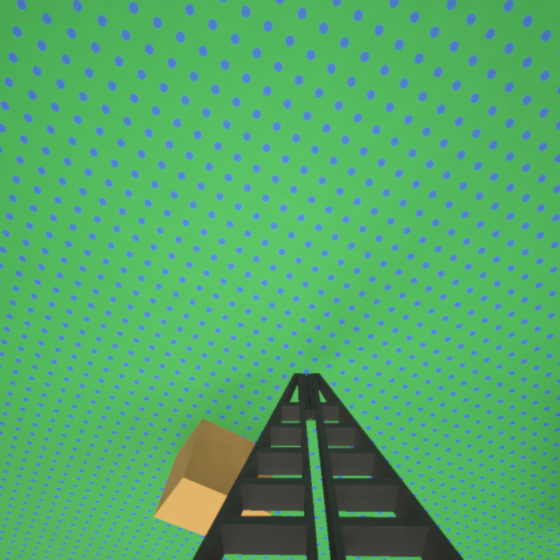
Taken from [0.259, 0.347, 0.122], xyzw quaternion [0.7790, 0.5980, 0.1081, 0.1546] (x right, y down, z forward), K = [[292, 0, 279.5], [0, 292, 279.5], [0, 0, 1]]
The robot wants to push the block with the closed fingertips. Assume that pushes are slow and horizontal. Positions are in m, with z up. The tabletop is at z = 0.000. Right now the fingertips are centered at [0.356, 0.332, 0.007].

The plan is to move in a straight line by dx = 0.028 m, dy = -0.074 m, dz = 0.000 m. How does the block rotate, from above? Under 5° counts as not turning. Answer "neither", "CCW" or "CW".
CCW

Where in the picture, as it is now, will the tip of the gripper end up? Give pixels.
[187, 444]

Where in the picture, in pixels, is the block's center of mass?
[219, 480]

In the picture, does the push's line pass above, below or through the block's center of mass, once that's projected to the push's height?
Above it
